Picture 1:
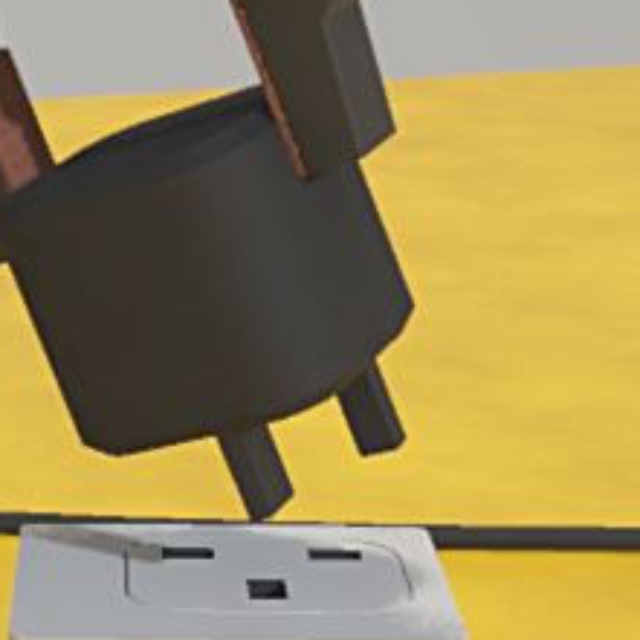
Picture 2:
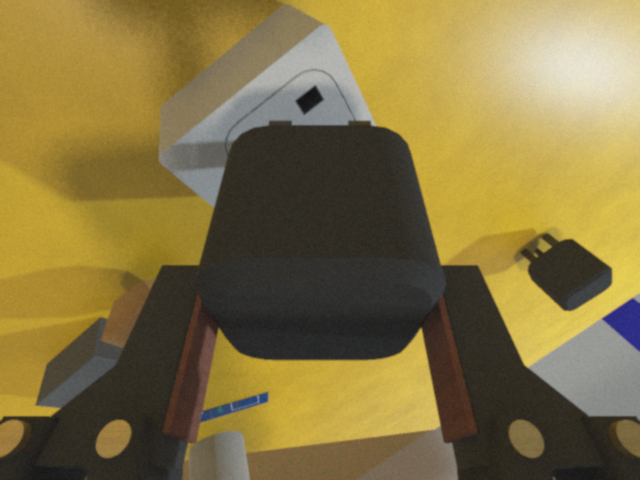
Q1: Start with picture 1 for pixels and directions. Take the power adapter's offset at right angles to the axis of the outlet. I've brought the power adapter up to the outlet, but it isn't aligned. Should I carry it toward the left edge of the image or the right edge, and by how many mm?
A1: The left edge, 4 mm
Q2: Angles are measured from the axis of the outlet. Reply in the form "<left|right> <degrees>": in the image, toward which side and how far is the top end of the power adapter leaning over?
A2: left 21
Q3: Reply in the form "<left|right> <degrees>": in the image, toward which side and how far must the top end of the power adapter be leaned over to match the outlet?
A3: right 21
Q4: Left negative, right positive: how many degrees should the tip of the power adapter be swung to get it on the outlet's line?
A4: -21°
